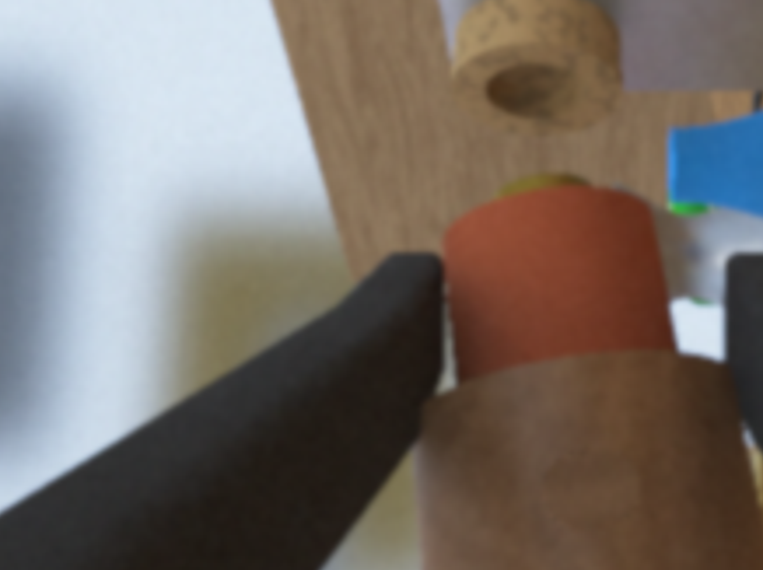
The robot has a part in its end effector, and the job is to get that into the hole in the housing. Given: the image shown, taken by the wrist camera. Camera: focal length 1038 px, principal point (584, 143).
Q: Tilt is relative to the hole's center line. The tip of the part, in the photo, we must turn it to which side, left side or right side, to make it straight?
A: right
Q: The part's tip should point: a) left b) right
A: b
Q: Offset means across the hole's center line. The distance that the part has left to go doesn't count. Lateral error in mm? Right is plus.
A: 1.4 mm
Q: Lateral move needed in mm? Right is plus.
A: -1.4 mm
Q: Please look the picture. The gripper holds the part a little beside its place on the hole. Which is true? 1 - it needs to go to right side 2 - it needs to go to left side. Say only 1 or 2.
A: 2
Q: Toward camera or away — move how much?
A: 1.9 mm away from the camera.
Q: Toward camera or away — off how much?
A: 1.9 mm toward the camera.
